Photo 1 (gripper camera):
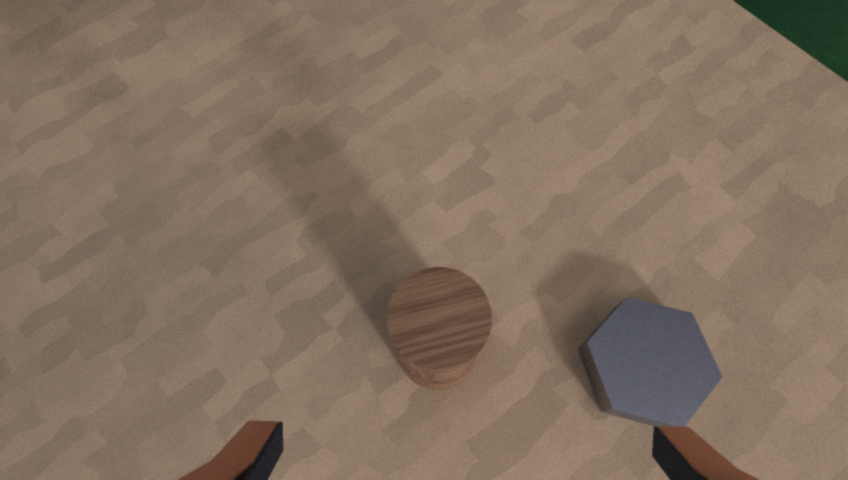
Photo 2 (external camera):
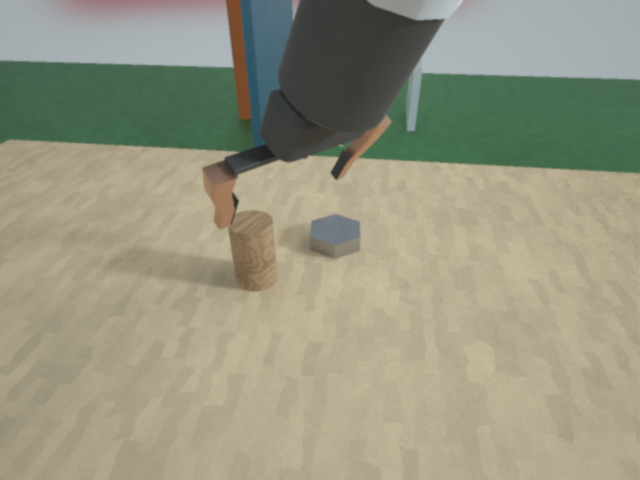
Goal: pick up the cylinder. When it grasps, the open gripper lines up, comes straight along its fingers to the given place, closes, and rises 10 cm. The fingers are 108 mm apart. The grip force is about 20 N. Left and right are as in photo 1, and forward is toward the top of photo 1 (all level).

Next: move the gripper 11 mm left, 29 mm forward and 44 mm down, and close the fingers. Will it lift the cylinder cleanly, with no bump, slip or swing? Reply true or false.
false

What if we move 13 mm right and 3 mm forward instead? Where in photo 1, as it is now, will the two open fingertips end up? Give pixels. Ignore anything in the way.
(327, 425) and (694, 430)
